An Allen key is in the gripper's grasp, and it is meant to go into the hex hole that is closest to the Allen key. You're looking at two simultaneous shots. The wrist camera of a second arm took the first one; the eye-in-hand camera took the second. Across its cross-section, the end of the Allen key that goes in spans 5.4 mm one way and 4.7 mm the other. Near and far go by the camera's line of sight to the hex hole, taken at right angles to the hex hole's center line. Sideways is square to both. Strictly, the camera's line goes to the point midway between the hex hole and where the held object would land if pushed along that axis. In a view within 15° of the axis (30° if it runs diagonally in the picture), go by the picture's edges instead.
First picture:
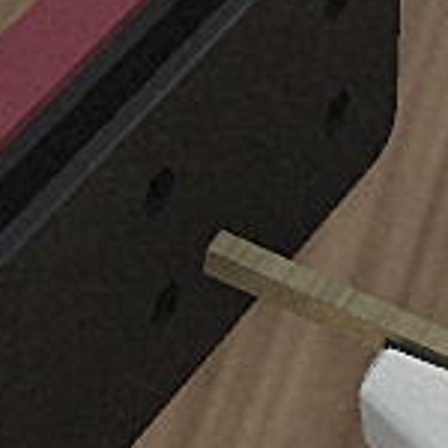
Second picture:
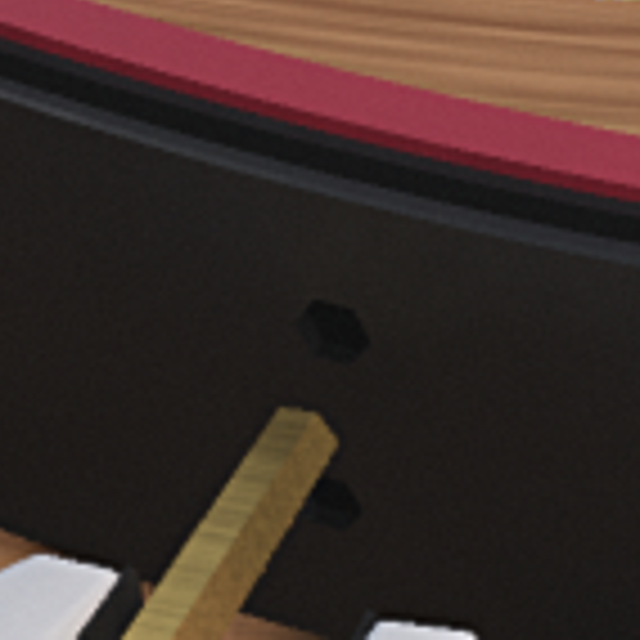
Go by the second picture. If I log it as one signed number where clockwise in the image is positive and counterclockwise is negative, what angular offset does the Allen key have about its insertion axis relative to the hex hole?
-9°
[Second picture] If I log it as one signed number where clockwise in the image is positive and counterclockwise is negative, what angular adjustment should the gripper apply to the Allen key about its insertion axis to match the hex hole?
9°
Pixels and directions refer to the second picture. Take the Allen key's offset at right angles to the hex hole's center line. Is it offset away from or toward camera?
Away
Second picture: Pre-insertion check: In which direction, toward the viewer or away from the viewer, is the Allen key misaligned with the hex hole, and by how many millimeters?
Away from the viewer, 5 mm
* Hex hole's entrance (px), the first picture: [159, 192]
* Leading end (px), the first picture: [214, 252]
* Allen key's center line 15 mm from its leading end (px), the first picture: [341, 309]
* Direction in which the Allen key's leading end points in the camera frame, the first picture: [-0.85, -0.40, 0.33]
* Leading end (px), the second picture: [304, 434]
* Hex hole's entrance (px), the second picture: [332, 332]
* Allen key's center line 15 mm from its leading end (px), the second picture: [227, 554]
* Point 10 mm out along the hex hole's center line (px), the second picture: [285, 402]
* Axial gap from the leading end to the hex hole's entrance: 6 mm
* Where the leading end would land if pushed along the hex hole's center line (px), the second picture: [332, 390]
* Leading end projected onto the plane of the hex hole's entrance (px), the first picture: [162, 229]
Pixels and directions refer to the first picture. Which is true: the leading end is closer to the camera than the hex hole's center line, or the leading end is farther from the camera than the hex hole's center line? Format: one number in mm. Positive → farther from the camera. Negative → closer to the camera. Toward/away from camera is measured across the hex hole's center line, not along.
4
